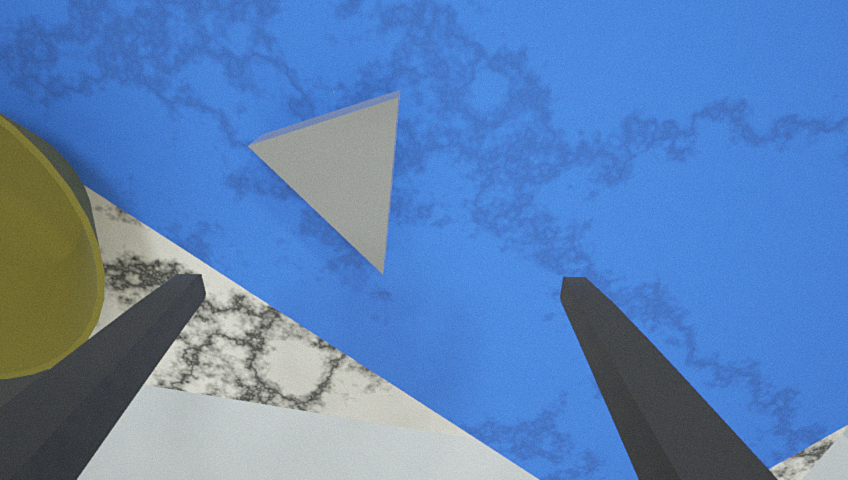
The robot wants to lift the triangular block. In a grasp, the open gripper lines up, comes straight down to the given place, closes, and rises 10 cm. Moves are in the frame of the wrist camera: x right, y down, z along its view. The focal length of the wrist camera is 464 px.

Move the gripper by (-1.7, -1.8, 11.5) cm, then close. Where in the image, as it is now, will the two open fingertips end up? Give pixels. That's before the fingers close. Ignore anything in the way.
(278, 227) and (460, 228)

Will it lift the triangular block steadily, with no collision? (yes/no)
no
